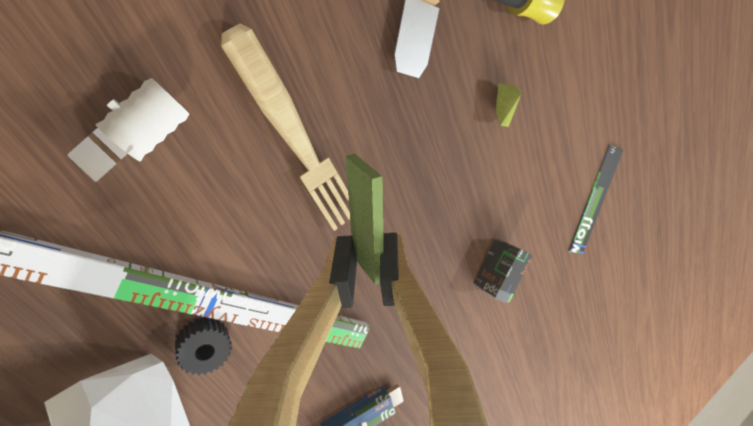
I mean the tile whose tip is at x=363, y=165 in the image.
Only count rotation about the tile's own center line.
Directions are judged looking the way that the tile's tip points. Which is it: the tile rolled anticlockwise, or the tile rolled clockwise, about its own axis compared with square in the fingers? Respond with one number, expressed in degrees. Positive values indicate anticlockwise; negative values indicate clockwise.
-31
